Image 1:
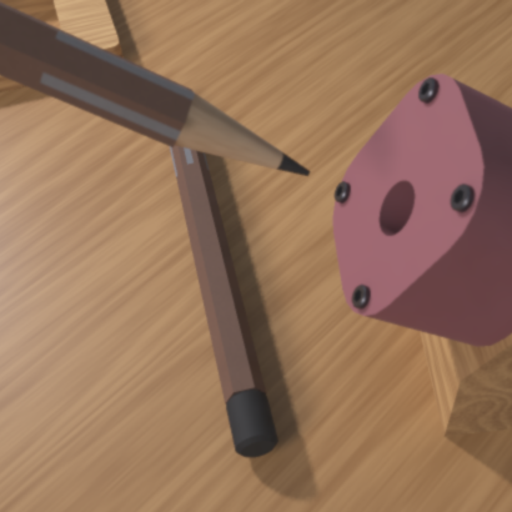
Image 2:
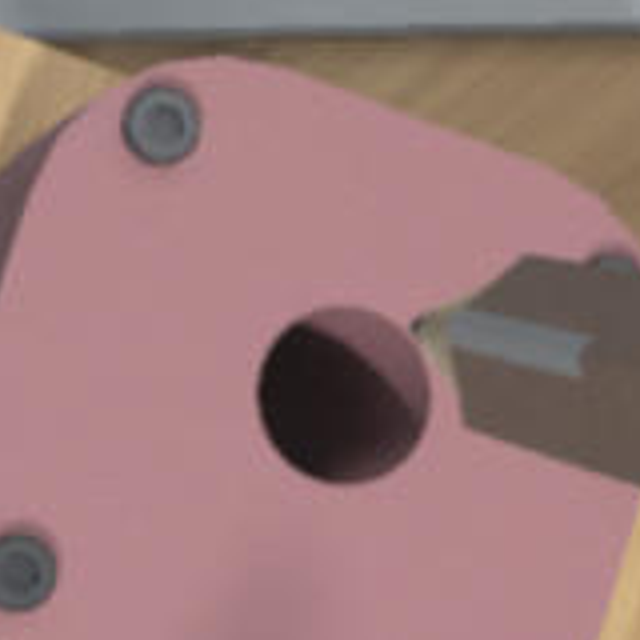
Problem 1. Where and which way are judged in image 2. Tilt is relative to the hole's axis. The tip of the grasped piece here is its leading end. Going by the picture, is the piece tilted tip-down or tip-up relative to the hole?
tip-up
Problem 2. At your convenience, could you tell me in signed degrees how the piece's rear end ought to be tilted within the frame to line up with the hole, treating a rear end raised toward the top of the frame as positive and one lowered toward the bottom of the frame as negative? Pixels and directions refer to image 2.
+8°
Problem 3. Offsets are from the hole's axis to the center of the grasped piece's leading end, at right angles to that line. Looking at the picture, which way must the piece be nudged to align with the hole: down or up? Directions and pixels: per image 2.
Down
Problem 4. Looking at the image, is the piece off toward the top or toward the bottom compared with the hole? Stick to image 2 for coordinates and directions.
It's off toward the top of the image.
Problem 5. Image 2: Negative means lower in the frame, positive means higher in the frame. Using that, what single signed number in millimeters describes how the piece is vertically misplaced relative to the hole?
+3 mm
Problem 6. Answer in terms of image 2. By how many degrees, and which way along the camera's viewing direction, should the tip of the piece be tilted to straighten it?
2° toward the camera
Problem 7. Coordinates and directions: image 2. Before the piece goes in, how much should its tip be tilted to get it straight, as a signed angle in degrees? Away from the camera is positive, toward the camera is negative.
-2°
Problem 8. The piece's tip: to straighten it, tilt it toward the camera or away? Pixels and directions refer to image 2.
Toward, by 2°.
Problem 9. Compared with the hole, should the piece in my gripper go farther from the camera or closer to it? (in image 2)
It should go farther from the camera.
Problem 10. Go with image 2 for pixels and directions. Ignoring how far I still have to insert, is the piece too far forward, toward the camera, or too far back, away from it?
It's too far forward.
